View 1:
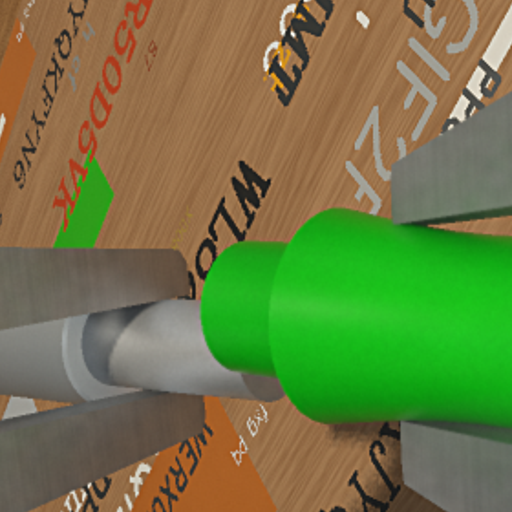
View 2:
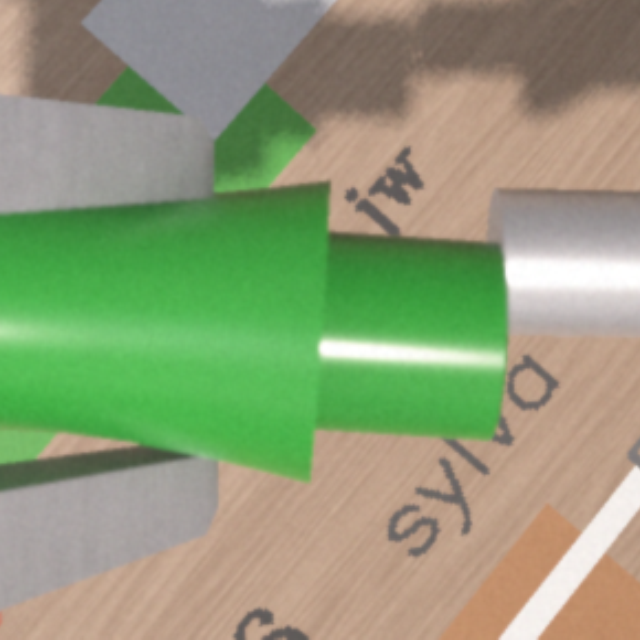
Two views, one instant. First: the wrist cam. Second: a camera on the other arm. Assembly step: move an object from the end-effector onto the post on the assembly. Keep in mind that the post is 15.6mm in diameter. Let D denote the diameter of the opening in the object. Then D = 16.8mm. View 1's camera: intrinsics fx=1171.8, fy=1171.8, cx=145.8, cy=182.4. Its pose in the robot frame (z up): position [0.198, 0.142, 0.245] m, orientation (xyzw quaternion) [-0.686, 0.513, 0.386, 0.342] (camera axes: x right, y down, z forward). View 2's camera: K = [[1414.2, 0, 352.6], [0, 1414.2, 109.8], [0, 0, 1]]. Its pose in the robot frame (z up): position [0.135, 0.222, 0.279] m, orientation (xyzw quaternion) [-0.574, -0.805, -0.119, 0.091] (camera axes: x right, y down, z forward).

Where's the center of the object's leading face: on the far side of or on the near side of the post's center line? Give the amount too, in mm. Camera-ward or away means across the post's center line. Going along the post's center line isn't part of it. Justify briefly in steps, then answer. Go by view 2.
View 2: leading end at x=494, y=340, post at x=494, y=261
View 1: leading end at x=244, y=306, post at x=271, y=351
Let g be the gap along the axis, d the offset away from view 2's camera, and s the offset downward in view 2
s ≈ 8.2 mm
In view 2 it looks -0.1 mm out along the axis: 0.99 g + 0.12 d = -0.1
In view 1 it looks -4.3 mm out along the axis: 0.76 g + 0.62 d - 0.17 s = -4.3
Solving: g = 0.5 mm, d = -5.4 mm
Answer: near side, 5.4 mm

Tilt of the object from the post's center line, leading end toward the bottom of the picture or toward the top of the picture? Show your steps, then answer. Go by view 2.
Leading end at x=494, y=340
30 mm back along its center line: x=200, y=321
If it were straight, that would be at x=199, y=335
The difference has a component of 14.4 px toward the top of the picture
At about 9.99 px/mm, that's 14.4 / 9.99 = 1.4 mm
Its rear end leans asin(1.4 / 30) = 3° that way, so its leading end points toward the bottom of the picture
Answer: down

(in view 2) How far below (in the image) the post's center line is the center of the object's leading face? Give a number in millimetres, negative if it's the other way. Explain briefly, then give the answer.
Leading end at x=494, y=340, post at x=494, y=261
Gap along the axis ≈ 0.6 mm
Pushed straight on, it lands at x=500, y=340
Its miss has a component of 79.8 px toward the bottom of the picture
Scale that way ≈ 9.69 px/mm
Offset = 79.8 / 9.69 = 8.2 mm
Answer: +8.2
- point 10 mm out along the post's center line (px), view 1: x=322, y=354
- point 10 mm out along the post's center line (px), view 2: x=400, y=259
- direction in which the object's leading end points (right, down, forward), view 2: [1.00, 0.07, 0.02]
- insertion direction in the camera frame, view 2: [1.00, 0.02, 0.02]
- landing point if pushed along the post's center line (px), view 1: x=241, y=306

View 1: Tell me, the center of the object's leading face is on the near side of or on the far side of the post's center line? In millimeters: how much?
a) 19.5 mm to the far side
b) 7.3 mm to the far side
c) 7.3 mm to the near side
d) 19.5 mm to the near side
c

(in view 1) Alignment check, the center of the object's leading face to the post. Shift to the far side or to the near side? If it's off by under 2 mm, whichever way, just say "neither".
far side
